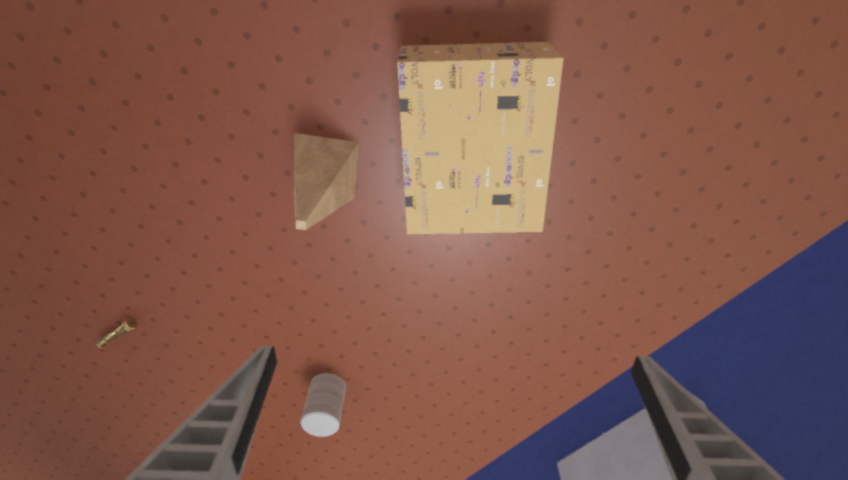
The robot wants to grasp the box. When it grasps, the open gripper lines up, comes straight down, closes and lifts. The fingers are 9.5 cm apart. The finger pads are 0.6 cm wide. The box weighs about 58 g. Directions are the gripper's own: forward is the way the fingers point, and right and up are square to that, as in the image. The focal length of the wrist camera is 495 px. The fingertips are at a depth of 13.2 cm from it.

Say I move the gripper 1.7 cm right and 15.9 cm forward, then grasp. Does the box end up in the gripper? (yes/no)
yes

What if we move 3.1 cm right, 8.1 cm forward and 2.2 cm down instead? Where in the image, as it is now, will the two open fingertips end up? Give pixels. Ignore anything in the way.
[404, 252] and [626, 258]

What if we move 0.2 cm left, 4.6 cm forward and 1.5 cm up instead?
[300, 215] and [591, 224]

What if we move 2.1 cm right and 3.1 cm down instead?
[361, 428] and [677, 437]
